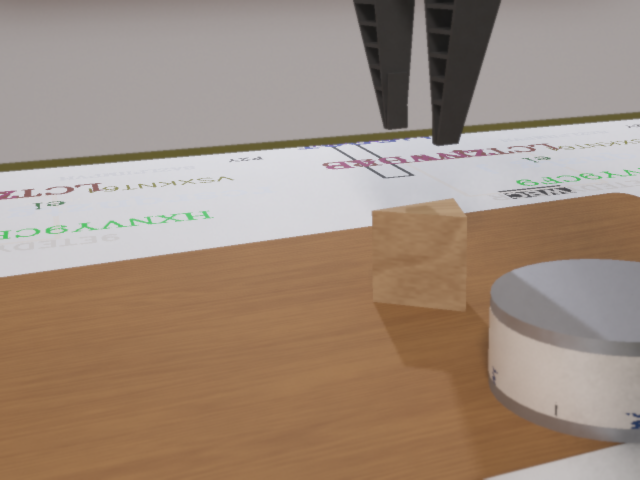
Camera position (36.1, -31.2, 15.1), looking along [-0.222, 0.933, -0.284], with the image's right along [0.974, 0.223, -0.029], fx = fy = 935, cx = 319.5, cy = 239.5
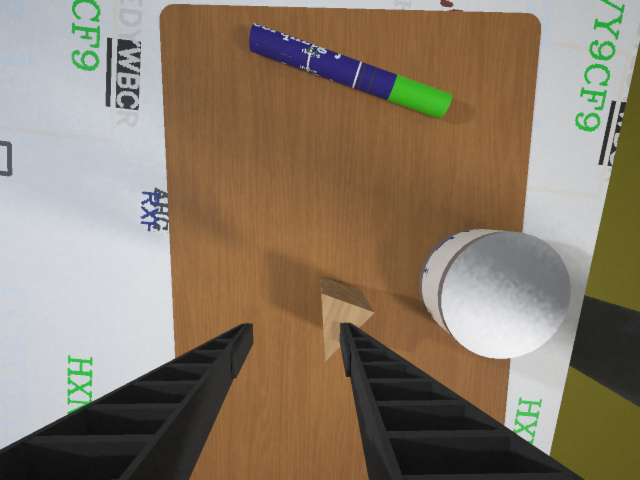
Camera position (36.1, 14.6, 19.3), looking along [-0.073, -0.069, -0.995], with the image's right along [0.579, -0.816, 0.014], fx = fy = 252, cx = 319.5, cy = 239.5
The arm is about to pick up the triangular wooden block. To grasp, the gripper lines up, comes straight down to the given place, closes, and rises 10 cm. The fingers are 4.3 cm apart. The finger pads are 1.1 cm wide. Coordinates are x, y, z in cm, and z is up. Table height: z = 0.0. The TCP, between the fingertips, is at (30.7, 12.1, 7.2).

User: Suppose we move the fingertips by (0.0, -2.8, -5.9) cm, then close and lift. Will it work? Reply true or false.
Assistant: true
